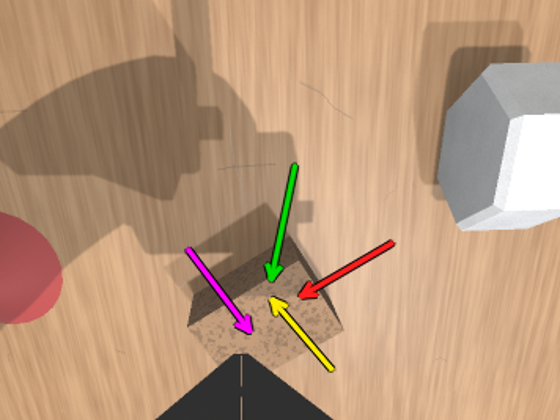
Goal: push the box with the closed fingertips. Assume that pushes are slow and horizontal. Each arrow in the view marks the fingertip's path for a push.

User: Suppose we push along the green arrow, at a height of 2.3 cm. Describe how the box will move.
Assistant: It slides, and turns clockwise by about 5° (seen from above).
